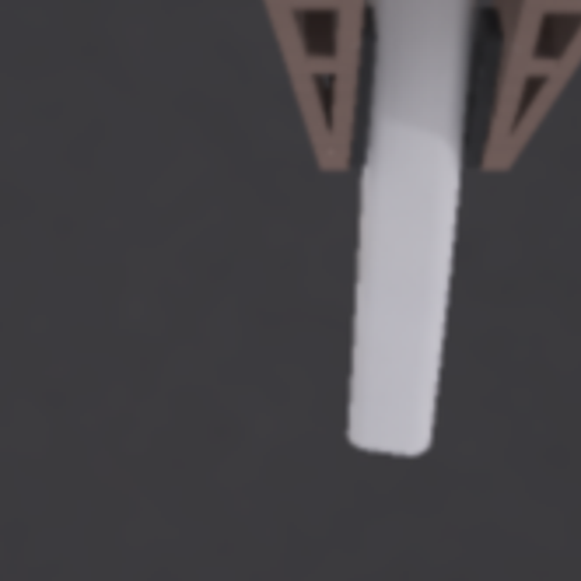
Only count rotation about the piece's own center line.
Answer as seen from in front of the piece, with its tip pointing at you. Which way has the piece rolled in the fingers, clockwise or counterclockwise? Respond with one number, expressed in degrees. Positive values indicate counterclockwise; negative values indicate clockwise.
12
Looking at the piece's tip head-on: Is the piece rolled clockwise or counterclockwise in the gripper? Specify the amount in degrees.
Counterclockwise, 12°
